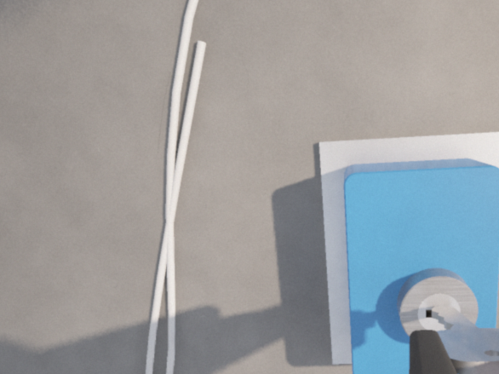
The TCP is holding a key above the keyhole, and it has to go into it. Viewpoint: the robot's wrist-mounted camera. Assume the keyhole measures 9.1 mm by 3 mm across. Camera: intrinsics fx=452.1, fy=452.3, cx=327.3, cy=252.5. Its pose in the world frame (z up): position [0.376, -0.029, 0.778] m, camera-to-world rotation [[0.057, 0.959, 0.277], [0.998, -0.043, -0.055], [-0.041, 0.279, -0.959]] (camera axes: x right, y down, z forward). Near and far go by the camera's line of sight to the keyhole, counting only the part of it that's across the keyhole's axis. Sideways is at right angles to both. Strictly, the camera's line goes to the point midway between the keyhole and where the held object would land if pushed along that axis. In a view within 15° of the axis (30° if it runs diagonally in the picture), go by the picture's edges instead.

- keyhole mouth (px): (439, 313)
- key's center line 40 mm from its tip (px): (482, 350)
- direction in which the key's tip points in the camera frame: [-0.03, -0.14, 0.99]

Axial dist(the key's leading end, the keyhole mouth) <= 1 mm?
yes
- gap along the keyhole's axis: 0.04 cm
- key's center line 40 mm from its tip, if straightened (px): (469, 371)
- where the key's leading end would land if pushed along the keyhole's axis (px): (439, 309)
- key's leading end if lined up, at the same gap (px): (439, 313)

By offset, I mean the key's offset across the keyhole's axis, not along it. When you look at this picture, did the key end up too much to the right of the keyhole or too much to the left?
right

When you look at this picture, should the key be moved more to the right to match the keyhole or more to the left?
left

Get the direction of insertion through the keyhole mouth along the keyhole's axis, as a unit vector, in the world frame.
[0.00, 0.00, -1.00]

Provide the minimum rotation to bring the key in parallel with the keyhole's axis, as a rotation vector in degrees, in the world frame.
[5, 8, 0]

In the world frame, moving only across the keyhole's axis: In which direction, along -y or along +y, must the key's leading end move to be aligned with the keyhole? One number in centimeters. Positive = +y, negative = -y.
0.00

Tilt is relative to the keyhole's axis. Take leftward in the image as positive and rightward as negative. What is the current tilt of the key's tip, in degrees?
8°

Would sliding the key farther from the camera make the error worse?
No

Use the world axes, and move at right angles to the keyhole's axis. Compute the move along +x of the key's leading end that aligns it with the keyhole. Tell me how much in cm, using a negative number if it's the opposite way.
+0.16

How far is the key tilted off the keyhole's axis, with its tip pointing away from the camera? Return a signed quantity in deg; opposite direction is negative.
+5

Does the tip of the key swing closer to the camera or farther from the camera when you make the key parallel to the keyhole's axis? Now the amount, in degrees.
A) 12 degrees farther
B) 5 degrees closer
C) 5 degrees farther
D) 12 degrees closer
B

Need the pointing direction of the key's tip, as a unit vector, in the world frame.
[0.14, -0.08, -0.99]

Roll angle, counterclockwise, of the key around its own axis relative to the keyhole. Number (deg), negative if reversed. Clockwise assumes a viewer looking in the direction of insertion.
-1
